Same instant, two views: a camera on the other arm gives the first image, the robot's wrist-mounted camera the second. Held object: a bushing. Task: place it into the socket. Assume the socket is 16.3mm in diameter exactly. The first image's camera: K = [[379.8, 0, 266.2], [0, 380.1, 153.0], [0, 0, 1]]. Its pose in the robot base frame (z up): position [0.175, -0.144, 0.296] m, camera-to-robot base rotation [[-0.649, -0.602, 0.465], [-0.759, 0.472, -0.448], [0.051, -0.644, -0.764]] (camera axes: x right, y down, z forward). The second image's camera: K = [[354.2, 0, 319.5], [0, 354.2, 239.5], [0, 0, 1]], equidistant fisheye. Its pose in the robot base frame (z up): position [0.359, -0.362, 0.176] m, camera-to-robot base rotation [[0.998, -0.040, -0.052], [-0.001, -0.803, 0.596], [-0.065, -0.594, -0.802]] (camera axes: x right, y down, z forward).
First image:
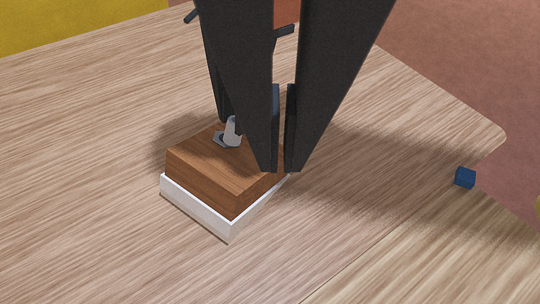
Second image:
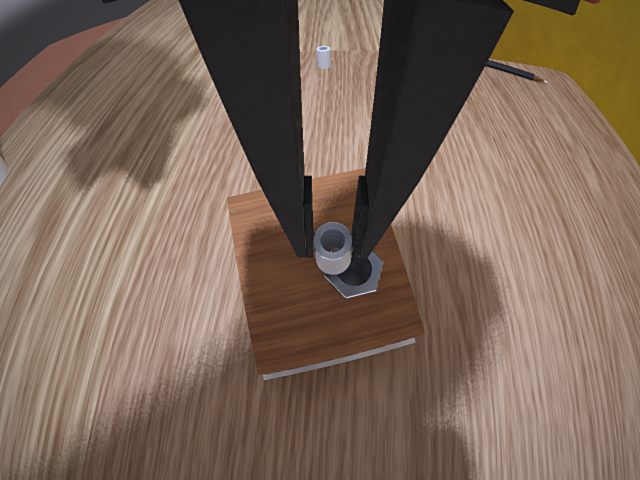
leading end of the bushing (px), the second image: x=333, y=257
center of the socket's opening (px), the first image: x=227, y=138
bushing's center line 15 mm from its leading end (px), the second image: x=332, y=246
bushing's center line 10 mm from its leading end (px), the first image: x=233, y=131

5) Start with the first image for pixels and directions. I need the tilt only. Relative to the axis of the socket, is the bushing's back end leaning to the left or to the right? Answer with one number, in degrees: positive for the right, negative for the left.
3

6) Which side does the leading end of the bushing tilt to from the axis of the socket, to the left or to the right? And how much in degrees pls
3° left

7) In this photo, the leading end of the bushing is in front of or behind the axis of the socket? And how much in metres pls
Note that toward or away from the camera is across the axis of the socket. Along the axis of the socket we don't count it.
0.0095 m in front
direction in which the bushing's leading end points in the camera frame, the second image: [0.05, 0.34, 0.94]
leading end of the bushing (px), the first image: x=231, y=140
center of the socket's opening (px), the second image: x=354, y=268
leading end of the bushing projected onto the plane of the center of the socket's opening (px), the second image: x=333, y=260
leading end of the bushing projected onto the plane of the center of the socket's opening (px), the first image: x=230, y=145
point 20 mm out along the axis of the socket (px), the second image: x=358, y=254

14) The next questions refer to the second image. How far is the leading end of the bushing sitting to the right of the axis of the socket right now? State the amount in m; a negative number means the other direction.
-0.0101

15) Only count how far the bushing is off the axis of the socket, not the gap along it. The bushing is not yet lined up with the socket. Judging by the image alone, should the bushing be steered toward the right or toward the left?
Toward the right

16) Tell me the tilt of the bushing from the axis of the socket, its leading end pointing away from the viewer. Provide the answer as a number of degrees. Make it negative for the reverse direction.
1

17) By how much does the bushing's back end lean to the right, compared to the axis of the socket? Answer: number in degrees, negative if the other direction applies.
-2

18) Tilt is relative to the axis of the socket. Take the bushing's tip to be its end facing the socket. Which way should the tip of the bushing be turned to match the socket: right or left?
Left

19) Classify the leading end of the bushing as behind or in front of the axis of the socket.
behind

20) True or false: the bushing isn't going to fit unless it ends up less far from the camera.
True
